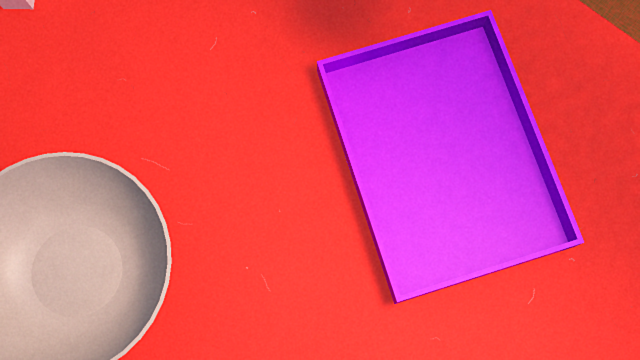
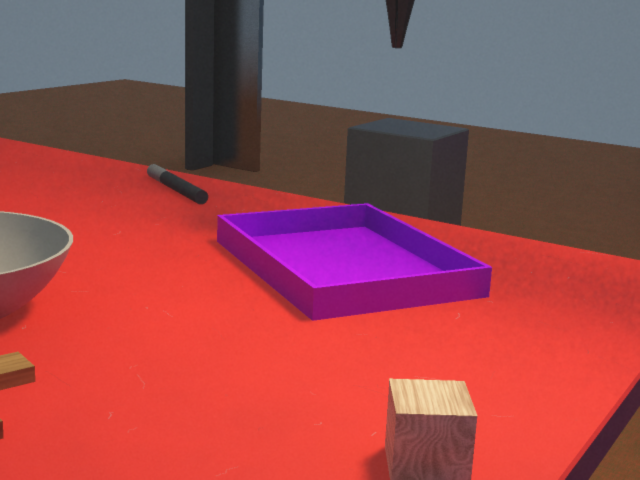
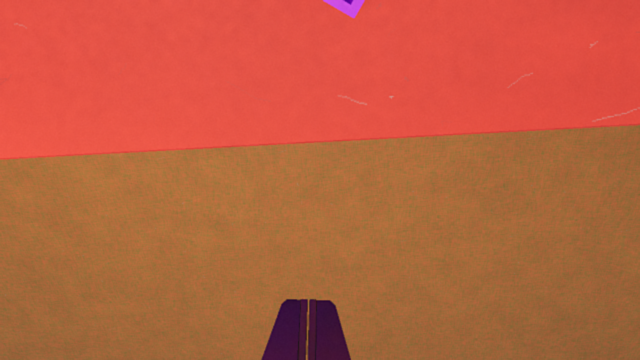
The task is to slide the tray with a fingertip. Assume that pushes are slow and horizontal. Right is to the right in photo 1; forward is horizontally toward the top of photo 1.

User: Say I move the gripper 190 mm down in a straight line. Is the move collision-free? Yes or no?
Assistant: No
